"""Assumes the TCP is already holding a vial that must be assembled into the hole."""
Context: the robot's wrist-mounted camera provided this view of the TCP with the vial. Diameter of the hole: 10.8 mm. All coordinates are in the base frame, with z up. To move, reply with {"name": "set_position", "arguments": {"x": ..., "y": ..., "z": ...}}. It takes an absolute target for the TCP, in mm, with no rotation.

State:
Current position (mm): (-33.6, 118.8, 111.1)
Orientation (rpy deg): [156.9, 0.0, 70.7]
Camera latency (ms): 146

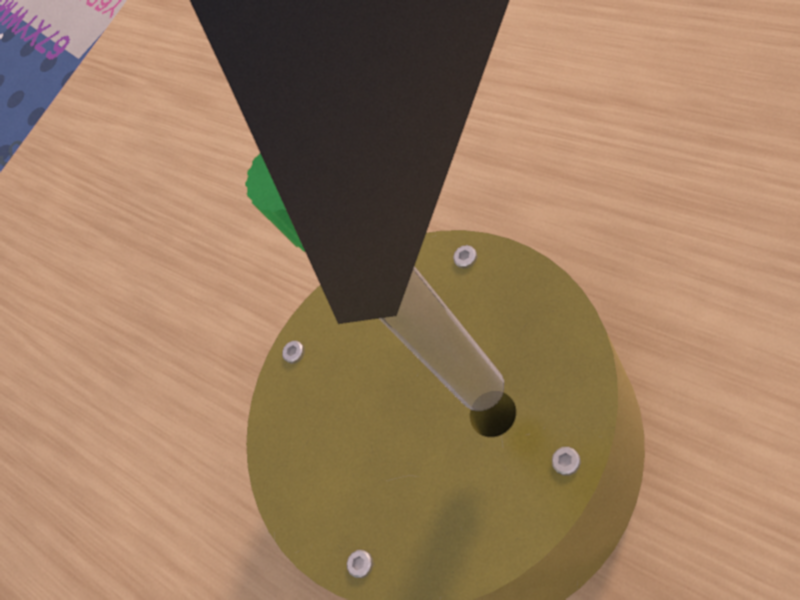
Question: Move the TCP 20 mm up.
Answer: {"name": "set_position", "arguments": {"x": -33.6, "y": 118.8, "z": 131.1}}
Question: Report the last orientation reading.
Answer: [156.9, 0.0, 70.7]
